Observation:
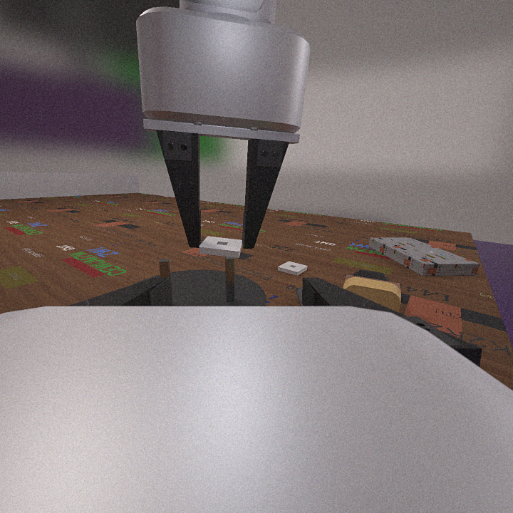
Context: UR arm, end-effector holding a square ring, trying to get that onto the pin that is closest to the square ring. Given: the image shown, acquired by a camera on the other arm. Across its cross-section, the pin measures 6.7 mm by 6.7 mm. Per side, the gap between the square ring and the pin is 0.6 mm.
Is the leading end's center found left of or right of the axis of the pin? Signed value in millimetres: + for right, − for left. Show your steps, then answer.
Leading end at [221, 249], pin at [229, 257]
Gap along the axis ≈ 7.0 mm
Pushed straight on, it lands at [222, 257]
Its miss has a component of 7.7 px left
Scale that way ≈ 1.24 px/mm
Offset = 7.7 / 1.24 = 6.2 mm
=> -6.2

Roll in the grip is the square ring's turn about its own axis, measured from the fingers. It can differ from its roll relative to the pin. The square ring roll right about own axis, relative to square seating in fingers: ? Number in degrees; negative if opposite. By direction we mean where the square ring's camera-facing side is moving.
-11

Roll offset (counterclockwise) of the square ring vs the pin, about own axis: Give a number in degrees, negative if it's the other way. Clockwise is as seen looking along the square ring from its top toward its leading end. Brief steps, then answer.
Across its leading end, its midline runs from [203, 247] to [240, 251]
Matched to the pin, that would run from [202, 249] to [240, 250]
So it's rolled about 15° clockwise
=> -15

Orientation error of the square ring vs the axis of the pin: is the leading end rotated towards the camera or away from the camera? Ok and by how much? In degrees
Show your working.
If it were straight, the square ring would be seen about 73° from end-on
It's seen about 71° from end-on
Its top leans 73 - 71 = 2° towards the camera, so its leading end points away from the camera
=> 2° away
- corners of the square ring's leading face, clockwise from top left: [207, 242], [242, 246], [238, 258], [198, 253]
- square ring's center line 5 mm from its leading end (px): [222, 243]
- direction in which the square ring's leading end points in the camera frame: [-0.11, 0.94, 0.32]
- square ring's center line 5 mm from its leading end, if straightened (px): [221, 243]
